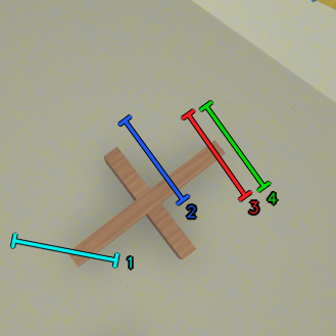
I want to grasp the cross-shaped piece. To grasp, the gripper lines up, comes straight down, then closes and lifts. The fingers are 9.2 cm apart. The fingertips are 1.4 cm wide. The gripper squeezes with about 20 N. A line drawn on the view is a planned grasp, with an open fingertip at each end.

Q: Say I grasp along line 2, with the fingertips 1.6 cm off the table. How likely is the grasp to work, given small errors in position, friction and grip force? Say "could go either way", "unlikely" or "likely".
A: likely
